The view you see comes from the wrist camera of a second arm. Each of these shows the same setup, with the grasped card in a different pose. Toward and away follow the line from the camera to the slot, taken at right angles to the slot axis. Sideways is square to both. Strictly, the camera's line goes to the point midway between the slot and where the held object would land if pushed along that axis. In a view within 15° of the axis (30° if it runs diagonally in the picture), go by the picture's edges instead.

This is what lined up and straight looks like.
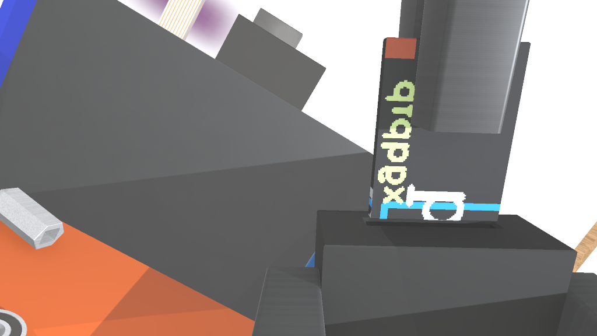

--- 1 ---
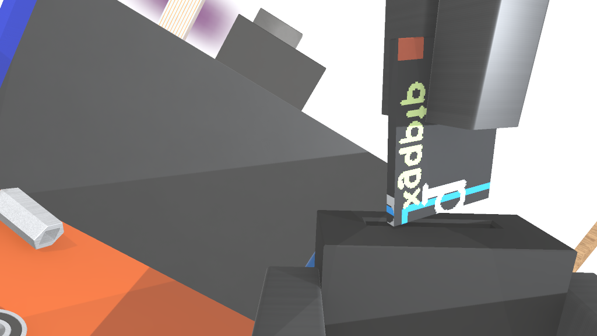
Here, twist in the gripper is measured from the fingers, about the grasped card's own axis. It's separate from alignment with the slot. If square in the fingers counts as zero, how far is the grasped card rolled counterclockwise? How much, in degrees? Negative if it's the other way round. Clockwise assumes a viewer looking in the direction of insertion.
0
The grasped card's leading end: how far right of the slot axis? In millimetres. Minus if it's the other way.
1.2
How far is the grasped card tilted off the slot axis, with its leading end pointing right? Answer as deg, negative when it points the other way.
3
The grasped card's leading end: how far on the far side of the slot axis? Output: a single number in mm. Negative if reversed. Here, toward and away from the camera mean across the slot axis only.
2.8
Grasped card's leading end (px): (440, 210)
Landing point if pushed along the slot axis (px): (438, 218)

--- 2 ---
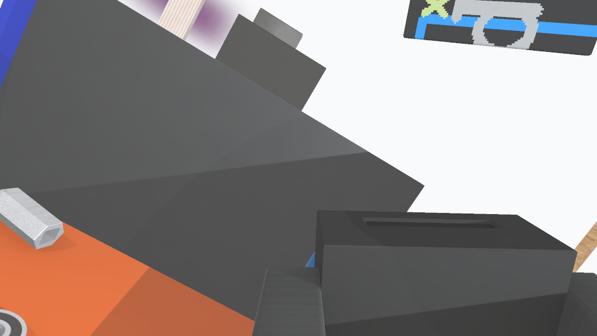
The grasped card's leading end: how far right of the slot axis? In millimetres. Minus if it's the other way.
4.6
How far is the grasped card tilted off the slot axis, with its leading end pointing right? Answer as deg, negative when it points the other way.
-6
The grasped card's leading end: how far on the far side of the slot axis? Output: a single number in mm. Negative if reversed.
-7.4
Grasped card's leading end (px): (487, 46)
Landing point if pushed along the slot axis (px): (456, 243)

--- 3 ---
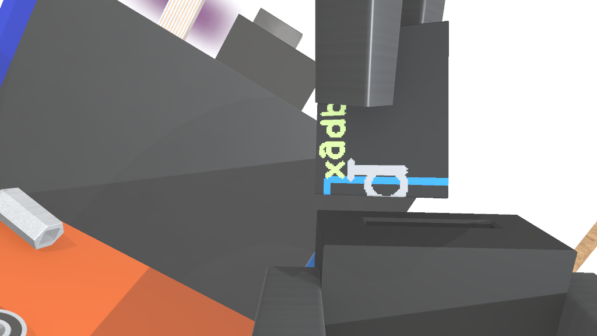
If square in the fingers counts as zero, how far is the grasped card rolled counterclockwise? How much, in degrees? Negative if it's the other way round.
24
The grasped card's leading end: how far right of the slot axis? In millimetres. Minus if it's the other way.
-10.0
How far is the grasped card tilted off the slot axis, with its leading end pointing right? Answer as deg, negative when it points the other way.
6
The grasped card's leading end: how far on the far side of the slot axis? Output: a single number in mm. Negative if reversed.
-3.6
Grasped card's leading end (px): (378, 196)
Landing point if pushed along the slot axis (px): (375, 221)

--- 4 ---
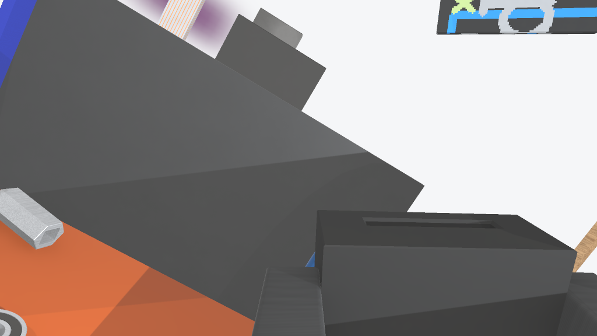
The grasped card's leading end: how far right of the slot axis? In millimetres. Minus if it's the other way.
8.2
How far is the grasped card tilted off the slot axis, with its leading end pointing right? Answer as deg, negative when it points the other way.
0
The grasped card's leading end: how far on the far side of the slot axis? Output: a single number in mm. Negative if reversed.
5.2
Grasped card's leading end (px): (511, 33)
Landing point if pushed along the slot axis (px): (479, 222)

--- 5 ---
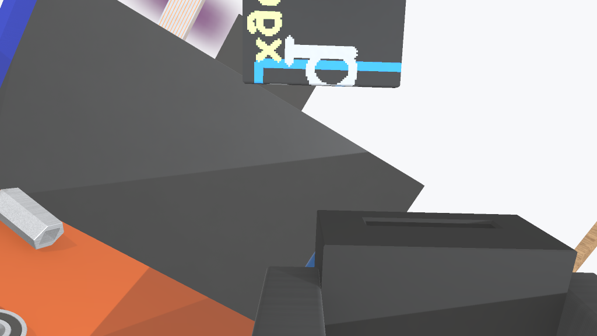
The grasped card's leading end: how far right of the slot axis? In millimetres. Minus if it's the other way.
-20.4
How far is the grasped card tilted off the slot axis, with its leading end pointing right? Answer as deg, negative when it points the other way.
2
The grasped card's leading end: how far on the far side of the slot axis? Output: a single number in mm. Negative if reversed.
-11.7
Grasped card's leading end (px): (321, 85)
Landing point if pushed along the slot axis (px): (314, 233)
